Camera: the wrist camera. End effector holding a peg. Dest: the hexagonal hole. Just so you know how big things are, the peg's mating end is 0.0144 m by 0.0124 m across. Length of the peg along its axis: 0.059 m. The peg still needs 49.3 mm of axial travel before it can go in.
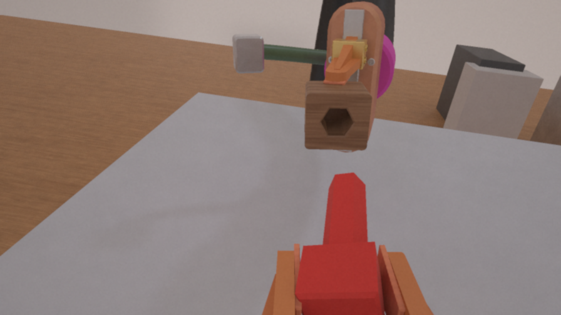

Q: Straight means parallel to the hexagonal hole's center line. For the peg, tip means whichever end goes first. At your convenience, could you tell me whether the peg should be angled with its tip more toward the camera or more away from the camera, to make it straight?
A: Away
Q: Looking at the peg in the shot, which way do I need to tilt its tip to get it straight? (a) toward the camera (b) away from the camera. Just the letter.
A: b
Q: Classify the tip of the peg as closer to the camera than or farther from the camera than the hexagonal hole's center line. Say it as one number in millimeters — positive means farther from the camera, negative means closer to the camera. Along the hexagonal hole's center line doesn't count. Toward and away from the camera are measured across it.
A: 9.3
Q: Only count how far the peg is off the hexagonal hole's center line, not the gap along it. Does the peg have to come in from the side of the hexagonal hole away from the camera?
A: Yes
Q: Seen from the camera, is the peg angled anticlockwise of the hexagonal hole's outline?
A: Yes
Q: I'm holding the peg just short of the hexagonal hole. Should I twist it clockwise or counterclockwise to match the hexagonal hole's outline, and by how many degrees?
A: Clockwise, 13.6 degrees.
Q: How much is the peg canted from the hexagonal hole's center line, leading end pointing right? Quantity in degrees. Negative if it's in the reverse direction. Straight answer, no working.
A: 8.8
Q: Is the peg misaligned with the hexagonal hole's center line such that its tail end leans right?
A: no
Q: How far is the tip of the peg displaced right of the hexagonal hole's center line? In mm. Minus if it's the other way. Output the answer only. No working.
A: -2.8
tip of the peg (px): (346, 186)
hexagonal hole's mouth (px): (337, 122)
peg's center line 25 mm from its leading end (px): (345, 230)
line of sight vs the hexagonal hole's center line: 19.3°
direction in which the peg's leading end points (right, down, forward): [0.17, -0.51, 0.84]
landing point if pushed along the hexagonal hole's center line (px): (336, 140)
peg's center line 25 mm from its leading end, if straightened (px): (355, 223)
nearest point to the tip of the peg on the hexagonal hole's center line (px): (348, 164)
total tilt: 9.9°
